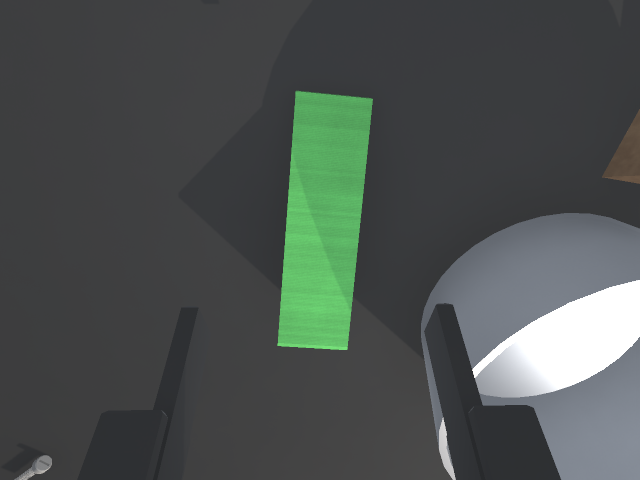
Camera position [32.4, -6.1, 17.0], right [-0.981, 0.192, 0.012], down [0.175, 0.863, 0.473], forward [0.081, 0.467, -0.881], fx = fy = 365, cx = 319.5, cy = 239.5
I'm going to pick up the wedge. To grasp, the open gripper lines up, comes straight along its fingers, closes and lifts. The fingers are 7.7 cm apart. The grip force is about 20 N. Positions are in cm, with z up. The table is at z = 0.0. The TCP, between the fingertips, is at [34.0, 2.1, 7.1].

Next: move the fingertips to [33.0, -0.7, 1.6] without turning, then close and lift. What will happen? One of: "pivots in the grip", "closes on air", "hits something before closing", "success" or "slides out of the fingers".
success
